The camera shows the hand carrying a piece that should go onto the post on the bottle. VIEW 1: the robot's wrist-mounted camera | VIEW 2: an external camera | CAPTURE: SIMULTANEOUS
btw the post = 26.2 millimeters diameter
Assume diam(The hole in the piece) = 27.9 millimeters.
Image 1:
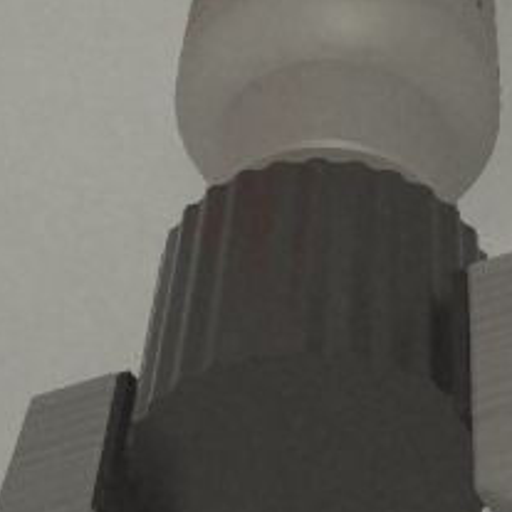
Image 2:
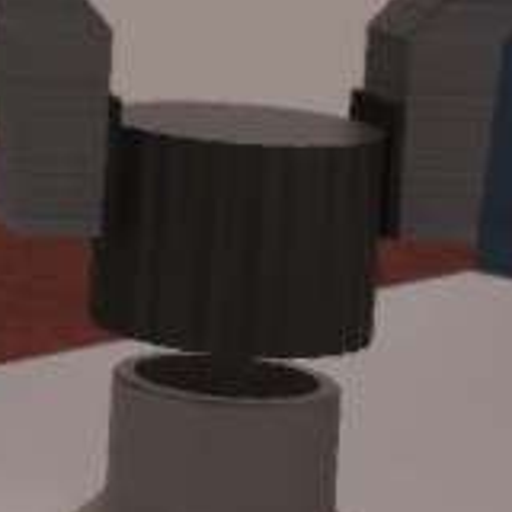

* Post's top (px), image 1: x=329, y=242
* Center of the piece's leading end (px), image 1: x=326, y=283
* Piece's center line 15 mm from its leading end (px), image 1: x=319, y=398
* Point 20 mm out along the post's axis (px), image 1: x=318, y=391
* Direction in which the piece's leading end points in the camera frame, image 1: [-0.02, -0.71, 0.70]
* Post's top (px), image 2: x=226, y=376
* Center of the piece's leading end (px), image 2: x=229, y=326
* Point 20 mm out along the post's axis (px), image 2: x=235, y=204
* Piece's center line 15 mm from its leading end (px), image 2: x=236, y=198
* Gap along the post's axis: 6 mm
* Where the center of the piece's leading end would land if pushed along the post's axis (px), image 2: x=226, y=376
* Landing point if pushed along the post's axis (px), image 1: x=329, y=243
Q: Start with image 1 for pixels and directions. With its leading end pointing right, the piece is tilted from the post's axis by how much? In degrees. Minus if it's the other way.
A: 0
